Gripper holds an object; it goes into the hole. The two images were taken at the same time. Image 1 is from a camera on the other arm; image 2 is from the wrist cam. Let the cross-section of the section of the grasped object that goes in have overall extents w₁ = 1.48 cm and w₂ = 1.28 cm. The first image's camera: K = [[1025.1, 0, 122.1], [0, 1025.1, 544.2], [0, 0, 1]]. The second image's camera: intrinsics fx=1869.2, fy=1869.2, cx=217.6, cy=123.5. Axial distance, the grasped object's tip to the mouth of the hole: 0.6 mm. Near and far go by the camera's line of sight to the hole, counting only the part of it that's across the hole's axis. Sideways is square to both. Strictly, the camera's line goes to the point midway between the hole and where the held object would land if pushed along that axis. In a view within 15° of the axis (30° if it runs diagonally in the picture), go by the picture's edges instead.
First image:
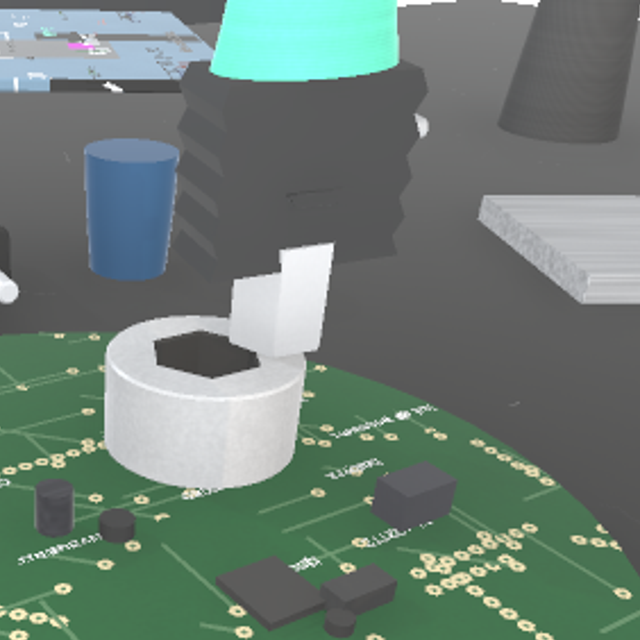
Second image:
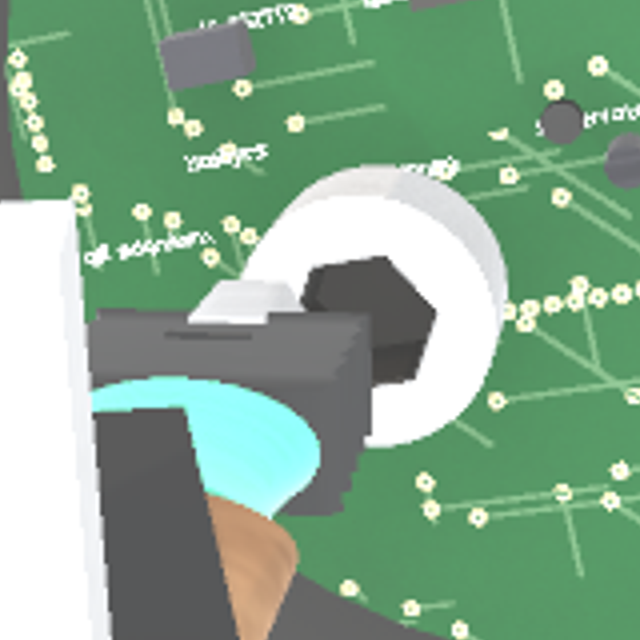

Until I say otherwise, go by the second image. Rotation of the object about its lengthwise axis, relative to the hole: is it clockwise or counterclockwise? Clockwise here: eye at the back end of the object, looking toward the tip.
clockwise
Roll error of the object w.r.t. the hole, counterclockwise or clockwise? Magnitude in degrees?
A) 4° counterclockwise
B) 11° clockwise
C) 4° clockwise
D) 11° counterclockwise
B
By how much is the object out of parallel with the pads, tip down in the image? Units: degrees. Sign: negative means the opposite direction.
6
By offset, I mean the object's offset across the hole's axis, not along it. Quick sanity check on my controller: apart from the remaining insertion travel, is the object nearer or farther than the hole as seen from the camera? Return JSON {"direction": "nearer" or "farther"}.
{"direction": "farther"}
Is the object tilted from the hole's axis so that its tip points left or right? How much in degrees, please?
0°
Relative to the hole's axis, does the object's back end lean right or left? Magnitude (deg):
0°
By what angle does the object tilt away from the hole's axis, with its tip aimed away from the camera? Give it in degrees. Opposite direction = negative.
4
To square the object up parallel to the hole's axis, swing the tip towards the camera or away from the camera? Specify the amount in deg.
4° towards
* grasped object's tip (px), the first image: (274, 335)
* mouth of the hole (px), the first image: (206, 353)
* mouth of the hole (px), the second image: (362, 324)
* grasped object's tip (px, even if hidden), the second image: (256, 336)
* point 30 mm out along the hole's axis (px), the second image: (306, 428)
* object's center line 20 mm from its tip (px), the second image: (218, 392)
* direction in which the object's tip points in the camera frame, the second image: [0.21, -0.17, 0.96]
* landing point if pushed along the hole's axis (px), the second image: (258, 334)
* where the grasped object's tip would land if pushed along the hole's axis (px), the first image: (273, 339)
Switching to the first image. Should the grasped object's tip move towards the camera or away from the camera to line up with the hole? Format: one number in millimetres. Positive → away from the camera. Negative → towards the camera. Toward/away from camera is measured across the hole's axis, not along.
-7.0
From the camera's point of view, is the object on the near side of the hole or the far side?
The far side.
